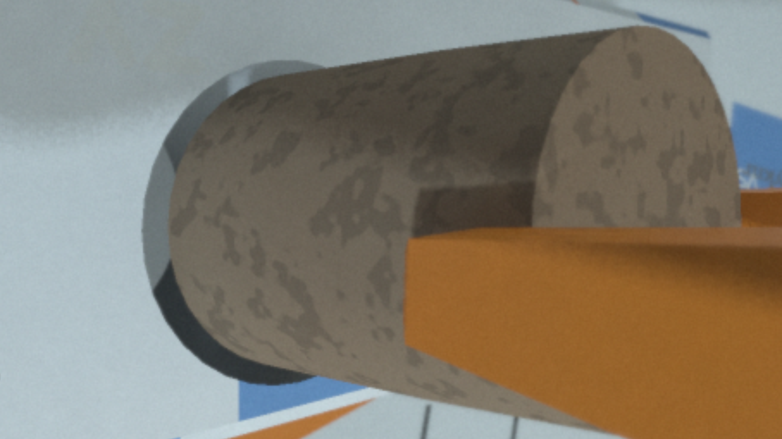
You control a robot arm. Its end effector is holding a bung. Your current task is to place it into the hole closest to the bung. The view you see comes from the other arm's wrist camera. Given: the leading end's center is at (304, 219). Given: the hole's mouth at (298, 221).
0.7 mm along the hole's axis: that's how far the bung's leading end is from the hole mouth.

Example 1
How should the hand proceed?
It's lined up and straight, so guide it straight in.
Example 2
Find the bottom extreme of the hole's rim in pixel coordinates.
(288, 384)
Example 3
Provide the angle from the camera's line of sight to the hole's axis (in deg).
41 degrees
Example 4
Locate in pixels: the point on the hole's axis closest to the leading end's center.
(303, 221)
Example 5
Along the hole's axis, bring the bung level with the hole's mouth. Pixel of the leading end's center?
(299, 218)
